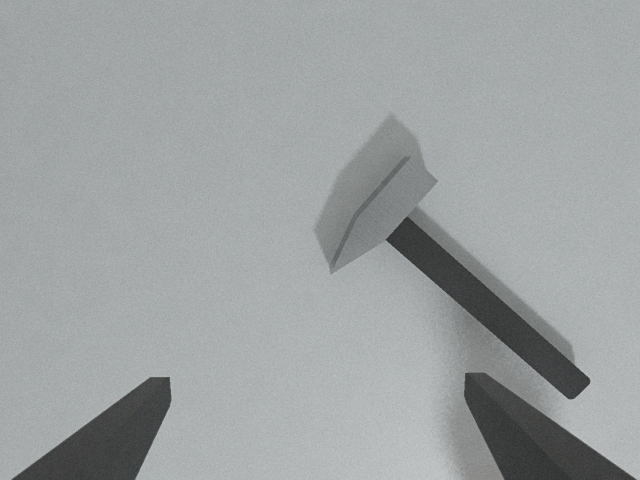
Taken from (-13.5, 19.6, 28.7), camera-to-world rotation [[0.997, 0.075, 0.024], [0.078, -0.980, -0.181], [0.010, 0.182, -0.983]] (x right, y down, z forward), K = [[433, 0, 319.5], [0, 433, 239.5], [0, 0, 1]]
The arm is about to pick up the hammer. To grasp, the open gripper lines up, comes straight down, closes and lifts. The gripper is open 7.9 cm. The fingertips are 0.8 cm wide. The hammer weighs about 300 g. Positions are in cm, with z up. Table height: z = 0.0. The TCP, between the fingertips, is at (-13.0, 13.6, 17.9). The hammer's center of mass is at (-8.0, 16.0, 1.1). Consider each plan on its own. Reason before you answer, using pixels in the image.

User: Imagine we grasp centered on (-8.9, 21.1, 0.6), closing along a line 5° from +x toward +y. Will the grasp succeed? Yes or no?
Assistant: Open fingertips: (327, 141) and (452, 140)
Their height above the table: 0.6 cm
Way in: clear.
Between the pads: nothing. They close 0.6 cm to the side of it.
Answer: No

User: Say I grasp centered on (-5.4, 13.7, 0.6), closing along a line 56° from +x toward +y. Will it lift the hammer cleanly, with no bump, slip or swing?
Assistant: Open fingertips: (392, 303) and (469, 212)
Their height above the table: 0.6 cm
Way in: clear.
The fingers overlap it by 1.1 cm from their tips.
Width at the pads: 2.0 cm
Once gripped, the pads press on it head-on.
Weight: about 300 g
Center of mass: (396, 222), 3.5 cm horizontally from the middle of where it's gripped
The pads can hold that.
Answer: Yes

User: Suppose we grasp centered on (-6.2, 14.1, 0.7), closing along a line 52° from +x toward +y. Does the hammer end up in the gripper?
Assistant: Open fingertips: (378, 295) and (461, 208)
Their height above the table: 0.7 cm
Way in: clear.
The fingers overlap it by 1.0 cm from their tips.
Width at the pads: 1.9 cm
Once gripped, the pads press on it head-on.
Weight: about 300 g
Center of mass: (396, 222), 2.6 cm horizontally from the middle of where it's gripped
The pads can hold that.
Answer: Yes.

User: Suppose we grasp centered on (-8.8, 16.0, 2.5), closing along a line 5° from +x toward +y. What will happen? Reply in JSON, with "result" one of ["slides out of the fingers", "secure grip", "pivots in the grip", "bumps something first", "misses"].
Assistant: Open fingertips: (324, 225) and (453, 224)
Their height above the table: 2.5 cm
Way in: clear.
Between the pads: nothing. They close 0.2 cm short of it.
Answer: {"result": "misses"}
